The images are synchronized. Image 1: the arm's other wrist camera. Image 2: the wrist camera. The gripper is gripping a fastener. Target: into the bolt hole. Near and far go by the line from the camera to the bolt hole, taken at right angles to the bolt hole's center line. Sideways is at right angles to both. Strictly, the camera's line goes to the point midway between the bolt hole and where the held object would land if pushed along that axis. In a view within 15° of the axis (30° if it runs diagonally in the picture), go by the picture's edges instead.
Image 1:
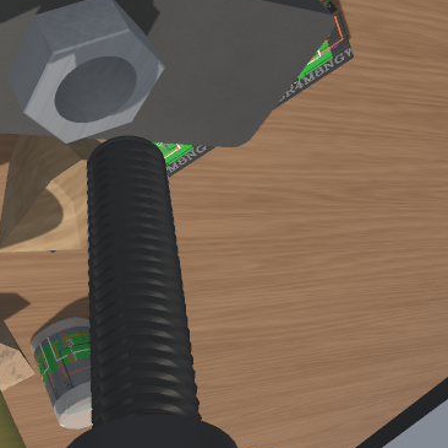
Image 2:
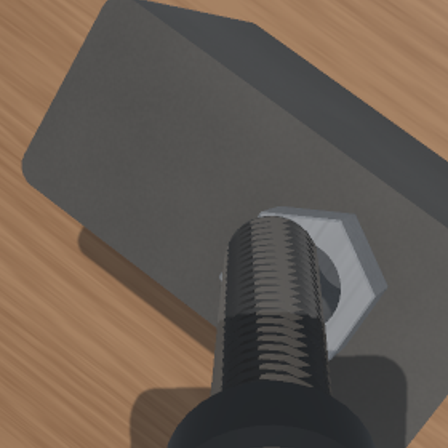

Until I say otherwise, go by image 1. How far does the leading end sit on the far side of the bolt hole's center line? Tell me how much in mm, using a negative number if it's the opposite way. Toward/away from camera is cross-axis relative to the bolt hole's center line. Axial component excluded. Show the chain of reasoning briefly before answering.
Image 1: leading end at [126, 165], bolt hole at [96, 90]
Image 2: leading end at [271, 257], bolt hole at [294, 287]
Let g be the gap along the axis, d the offset away from image 1's camera, and s the offset to the right in image 1
s ≈ -1.6 mm
In image 1 it looks 15.6 mm out along the axis: 0.76 g + 0.65 d = 15.6
In image 2 it looks -6.4 mm across the axis (down is positive): -0.94 d - 0.33 s = -6.4
Solving: g = 14.2 mm, d = 7.4 mm
Final answer: 7.4
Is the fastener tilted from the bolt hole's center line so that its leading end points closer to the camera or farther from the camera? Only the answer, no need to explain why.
Farther
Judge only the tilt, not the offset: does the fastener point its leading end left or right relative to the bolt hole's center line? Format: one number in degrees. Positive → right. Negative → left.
14
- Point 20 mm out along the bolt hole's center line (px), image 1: [135, 163]
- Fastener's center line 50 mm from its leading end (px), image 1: [142, 375]
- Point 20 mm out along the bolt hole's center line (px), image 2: [259, 307]
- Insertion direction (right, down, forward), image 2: [0.31, -0.22, 0.92]
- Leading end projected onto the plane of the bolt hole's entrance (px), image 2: [295, 246]
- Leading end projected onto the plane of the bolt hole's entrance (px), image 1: [100, 115]
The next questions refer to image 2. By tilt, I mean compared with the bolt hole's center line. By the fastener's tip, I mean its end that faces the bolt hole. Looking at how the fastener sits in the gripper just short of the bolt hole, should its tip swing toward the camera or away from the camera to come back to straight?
Its tip should swing 9° toward the camera.
